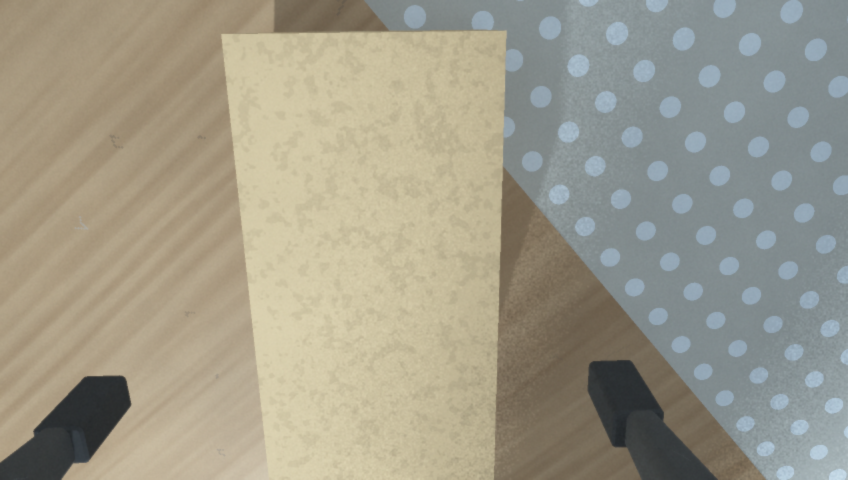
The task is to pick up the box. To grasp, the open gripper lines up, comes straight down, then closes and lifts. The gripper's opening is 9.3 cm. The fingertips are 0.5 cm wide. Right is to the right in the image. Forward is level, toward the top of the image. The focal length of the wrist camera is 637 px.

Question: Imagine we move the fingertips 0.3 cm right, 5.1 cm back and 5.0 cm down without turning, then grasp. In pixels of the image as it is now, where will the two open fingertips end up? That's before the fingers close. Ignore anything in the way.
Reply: (237, 447) and (543, 438)

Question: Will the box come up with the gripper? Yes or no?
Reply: No

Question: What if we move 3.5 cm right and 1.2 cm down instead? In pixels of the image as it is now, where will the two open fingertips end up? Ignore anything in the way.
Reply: (313, 361) and (734, 348)

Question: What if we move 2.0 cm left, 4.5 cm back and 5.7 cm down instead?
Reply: (167, 418) and (467, 409)
